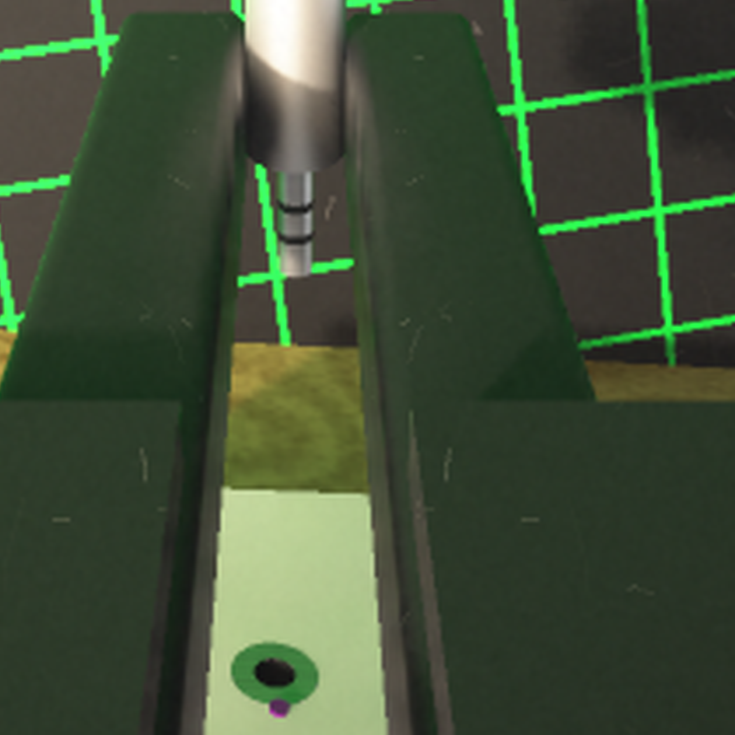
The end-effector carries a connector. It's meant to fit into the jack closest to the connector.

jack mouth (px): (274, 673)
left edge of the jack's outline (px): (253, 670)

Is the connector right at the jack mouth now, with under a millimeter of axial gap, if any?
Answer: no
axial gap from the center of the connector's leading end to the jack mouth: 3.8 cm
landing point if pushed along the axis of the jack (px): (258, 606)

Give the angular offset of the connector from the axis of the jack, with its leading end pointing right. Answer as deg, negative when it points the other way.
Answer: 5

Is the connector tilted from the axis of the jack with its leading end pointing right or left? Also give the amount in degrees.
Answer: right, 5°

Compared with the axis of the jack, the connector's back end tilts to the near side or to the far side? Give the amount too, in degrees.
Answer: near side, 10°

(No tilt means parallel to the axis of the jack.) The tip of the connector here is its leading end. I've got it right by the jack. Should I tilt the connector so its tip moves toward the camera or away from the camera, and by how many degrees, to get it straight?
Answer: Tip toward the camera, 10°

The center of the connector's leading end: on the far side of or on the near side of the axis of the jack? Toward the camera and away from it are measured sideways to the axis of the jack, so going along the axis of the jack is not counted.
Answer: far side
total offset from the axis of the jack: 1.0 cm
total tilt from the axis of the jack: 12°
